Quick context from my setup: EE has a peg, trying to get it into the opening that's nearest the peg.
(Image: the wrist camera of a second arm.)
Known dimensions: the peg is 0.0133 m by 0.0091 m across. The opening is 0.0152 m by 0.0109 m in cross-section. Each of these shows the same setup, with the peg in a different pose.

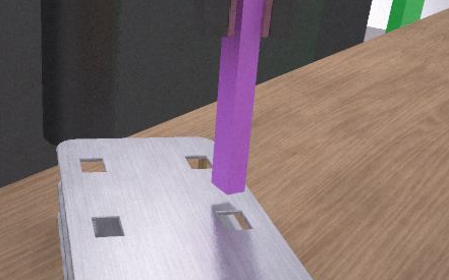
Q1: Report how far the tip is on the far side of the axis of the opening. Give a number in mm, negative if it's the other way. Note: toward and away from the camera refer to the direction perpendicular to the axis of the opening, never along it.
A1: 15.0

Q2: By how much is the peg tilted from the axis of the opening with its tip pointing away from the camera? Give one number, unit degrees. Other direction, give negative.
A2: -2

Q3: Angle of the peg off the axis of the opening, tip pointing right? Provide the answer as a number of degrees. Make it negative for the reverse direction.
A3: 2

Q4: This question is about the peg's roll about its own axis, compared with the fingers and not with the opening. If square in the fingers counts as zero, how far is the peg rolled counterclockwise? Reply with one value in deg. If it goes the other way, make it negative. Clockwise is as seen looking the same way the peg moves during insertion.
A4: 14

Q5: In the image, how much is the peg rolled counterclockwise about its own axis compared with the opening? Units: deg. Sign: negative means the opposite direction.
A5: 14

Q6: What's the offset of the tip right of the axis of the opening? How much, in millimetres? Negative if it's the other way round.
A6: -4.5
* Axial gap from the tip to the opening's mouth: 7.0 mm

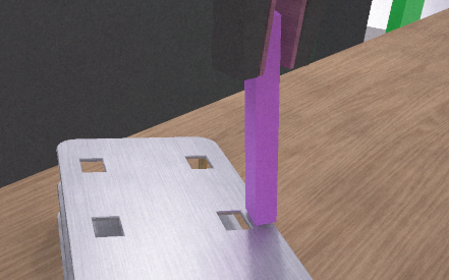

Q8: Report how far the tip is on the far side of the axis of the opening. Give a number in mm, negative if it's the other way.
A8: 4.9

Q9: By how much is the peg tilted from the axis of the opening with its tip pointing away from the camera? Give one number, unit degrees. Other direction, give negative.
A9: 6

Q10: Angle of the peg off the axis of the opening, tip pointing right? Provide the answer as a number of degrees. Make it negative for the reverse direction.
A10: 7

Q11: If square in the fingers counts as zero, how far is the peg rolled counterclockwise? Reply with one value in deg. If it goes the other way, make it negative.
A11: -28

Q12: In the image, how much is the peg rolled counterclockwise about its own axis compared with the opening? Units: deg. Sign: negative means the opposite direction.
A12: -1

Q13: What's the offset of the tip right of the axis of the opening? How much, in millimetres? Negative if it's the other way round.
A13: 10.8
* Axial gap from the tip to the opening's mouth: 1.0 mm

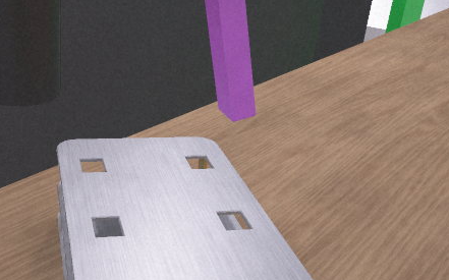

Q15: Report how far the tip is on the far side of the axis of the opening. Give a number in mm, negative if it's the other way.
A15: -14.3

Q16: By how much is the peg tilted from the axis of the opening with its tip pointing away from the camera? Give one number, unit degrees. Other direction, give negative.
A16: 5

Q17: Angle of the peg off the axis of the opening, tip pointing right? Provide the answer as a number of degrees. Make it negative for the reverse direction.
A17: 12

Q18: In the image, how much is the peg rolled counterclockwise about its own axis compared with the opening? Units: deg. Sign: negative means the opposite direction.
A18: 5

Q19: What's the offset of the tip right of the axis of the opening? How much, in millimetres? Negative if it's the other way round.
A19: -4.3
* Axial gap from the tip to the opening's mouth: 52.2 mm

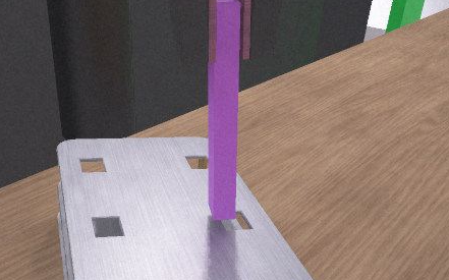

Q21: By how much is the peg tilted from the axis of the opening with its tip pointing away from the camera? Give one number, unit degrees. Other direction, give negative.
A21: 2

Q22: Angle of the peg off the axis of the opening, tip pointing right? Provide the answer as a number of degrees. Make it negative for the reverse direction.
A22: 5

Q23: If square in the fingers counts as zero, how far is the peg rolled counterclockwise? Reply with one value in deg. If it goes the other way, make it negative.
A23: -4

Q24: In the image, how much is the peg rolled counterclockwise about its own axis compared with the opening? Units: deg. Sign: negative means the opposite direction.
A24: -7

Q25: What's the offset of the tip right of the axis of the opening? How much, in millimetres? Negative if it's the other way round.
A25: -5.6
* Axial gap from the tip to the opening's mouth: 3.1 mm

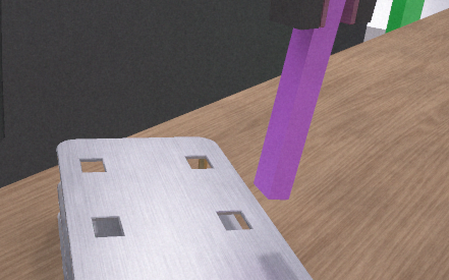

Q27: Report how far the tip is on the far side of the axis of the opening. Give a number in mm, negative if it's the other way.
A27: -6.9

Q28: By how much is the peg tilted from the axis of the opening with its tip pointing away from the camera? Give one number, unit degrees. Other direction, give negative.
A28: -3

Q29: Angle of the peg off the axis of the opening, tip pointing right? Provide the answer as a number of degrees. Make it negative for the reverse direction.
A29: -5

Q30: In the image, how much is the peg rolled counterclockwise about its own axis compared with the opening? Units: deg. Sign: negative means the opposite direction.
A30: 5

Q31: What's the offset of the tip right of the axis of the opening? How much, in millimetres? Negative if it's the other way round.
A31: 12.8
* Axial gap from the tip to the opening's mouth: 18.7 mm

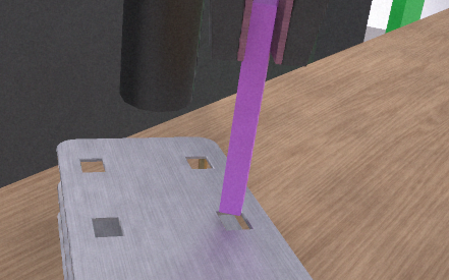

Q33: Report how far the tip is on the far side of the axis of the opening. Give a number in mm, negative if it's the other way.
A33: 4.6

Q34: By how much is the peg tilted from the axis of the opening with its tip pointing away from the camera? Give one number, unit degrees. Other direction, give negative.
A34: 5

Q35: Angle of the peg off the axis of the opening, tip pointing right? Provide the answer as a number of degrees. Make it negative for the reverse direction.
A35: -2

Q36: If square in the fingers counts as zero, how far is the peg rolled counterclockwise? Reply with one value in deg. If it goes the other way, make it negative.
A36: -13

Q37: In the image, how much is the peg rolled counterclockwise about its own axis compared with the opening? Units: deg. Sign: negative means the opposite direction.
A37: -25

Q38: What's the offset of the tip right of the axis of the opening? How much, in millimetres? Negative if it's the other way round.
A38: -1.8
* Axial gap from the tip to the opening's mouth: 3.8 mm
